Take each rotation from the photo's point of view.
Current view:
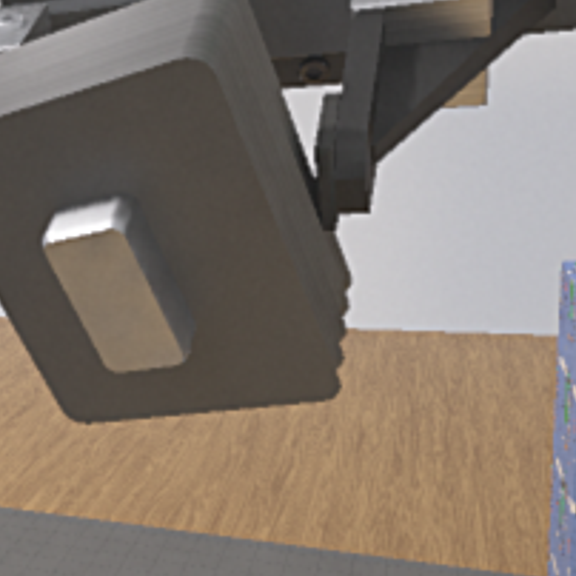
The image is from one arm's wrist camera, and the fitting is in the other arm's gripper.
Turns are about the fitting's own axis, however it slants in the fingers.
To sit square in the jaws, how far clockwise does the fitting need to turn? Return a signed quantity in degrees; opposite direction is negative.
13
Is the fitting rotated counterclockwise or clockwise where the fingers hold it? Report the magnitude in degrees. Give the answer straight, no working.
13° counterclockwise
